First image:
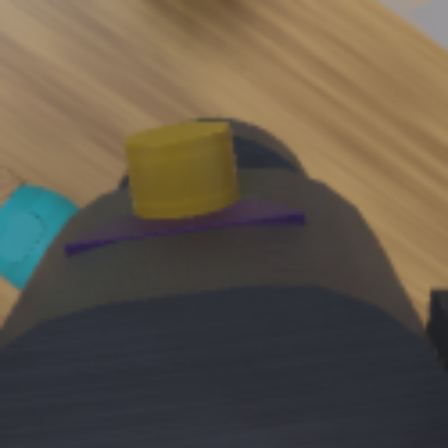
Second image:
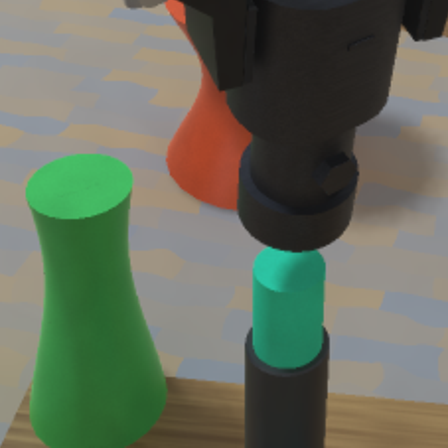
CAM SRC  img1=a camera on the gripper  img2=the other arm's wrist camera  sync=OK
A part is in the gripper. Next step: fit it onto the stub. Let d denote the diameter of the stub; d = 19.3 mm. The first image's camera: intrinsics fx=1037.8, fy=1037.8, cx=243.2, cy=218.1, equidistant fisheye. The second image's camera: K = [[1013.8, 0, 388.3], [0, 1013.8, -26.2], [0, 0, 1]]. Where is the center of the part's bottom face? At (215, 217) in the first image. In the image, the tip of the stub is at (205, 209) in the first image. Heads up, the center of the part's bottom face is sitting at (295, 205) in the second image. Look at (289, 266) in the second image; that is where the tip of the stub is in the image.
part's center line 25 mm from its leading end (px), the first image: (213, 268)
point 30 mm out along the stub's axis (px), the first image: (208, 221)
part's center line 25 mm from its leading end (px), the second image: (303, 138)
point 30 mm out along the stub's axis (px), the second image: (291, 176)
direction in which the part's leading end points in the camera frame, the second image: [-0.13, 0.79, 0.60]
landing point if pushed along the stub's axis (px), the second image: (293, 265)
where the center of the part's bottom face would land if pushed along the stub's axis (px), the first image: (212, 210)

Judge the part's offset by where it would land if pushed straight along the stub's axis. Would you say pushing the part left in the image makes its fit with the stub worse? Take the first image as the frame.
No

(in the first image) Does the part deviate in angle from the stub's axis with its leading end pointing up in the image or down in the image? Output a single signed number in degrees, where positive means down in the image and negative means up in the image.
-11

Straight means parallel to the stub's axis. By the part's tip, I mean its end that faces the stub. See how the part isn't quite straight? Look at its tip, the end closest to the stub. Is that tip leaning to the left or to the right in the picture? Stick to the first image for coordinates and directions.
Right

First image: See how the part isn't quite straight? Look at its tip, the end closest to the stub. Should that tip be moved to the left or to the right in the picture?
Left

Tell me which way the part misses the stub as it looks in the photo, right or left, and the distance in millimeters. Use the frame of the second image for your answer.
Right, 1 millimeter

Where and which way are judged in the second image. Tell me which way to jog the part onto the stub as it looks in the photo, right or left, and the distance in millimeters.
Left, 1 millimeter
